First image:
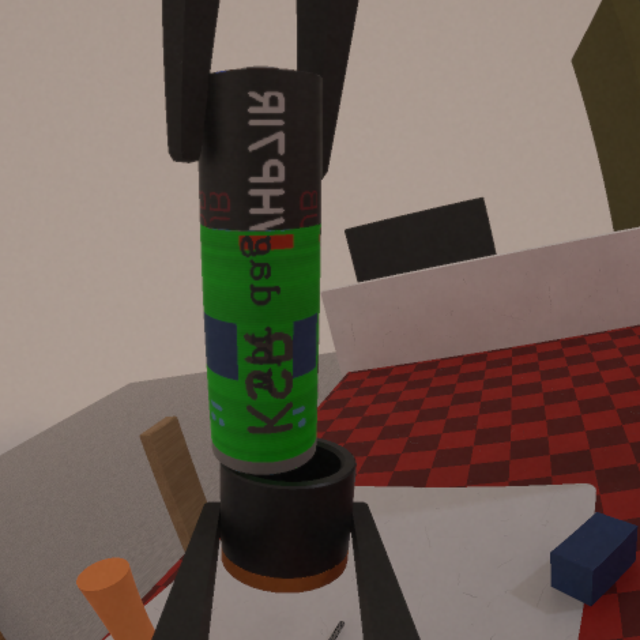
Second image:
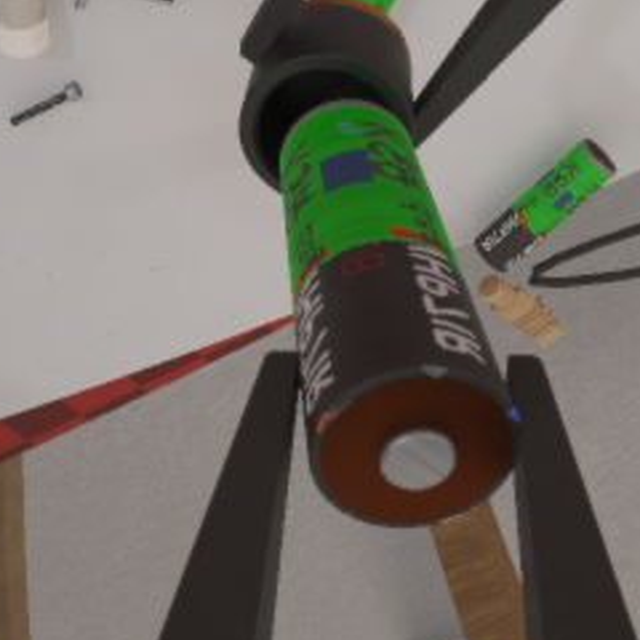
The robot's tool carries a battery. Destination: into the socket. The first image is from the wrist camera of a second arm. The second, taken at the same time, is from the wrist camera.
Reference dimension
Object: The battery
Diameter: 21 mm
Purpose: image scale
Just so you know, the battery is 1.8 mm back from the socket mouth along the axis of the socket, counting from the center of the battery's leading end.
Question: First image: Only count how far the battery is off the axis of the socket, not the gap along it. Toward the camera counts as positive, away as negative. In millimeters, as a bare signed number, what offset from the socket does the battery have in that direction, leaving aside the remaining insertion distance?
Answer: -1
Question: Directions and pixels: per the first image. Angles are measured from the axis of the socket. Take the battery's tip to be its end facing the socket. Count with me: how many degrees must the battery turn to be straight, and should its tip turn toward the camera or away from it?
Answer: 10 degrees, toward the camera.
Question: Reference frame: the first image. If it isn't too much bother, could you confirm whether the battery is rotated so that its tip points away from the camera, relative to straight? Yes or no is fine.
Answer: Yes
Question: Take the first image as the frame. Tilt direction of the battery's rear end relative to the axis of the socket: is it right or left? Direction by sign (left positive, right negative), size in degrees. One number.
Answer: +2
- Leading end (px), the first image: (264, 446)
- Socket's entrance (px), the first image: (288, 457)
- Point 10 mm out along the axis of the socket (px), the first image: (290, 410)
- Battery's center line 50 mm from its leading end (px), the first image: (260, 191)
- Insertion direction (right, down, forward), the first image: [-0.03, 0.99, 0.15]
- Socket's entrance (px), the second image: (325, 135)
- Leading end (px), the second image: (347, 161)
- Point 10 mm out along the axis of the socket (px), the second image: (321, 168)
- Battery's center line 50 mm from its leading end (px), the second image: (389, 342)
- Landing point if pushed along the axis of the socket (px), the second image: (347, 155)
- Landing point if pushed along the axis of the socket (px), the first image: (264, 454)
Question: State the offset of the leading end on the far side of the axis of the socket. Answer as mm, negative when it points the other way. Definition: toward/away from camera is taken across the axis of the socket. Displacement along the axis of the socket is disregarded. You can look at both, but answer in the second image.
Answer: +3
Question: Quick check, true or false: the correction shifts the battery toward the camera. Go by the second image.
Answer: True
